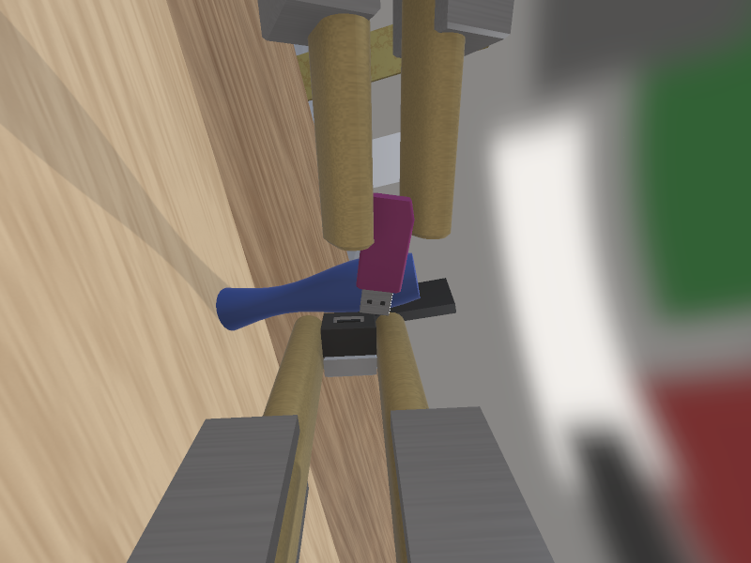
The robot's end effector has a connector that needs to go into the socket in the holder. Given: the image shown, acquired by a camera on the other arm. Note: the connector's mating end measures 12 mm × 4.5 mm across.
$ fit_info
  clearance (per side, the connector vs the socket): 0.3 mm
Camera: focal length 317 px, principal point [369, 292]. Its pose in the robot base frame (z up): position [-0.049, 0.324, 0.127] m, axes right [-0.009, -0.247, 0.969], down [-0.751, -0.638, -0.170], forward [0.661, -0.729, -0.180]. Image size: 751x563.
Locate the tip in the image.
[374, 311]
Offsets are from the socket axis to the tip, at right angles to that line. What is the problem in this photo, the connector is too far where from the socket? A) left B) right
B
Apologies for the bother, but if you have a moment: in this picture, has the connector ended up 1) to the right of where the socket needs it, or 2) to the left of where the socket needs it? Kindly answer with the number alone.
1
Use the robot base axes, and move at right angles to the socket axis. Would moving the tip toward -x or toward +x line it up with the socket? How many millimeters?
-x, 1.2 mm
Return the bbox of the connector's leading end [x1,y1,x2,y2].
[359, 307, 388, 316]
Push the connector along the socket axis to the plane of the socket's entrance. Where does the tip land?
[374, 317]
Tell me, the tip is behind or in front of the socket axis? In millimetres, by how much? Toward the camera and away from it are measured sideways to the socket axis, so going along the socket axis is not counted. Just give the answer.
Behind, 0.9 mm
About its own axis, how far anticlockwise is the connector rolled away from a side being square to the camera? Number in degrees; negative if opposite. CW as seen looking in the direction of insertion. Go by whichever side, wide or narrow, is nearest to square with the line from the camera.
5
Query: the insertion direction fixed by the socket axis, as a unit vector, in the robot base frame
[-0.44, -0.88, -0.21]
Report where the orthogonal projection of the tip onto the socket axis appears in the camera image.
[348, 313]
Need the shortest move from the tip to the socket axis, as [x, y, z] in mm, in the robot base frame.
[-1.2, 3.0, -10.2]
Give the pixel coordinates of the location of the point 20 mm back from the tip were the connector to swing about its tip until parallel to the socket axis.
[373, 265]
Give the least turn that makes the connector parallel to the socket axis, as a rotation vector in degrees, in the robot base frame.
[-7, 5, -5]
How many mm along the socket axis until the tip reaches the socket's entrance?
2.7 mm
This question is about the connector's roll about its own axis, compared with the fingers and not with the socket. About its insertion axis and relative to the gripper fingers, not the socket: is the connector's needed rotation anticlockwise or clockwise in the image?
anticlockwise
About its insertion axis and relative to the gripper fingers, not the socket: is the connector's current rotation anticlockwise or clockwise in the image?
clockwise
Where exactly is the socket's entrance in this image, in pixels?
[348, 319]
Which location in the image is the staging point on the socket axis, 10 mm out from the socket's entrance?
[347, 297]
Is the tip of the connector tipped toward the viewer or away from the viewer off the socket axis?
Away
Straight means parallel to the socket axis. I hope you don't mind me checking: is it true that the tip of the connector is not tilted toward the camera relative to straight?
Yes
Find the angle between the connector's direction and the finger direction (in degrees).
11 deg
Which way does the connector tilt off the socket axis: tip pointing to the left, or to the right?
Left
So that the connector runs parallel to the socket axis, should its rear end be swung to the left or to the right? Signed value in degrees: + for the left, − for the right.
8
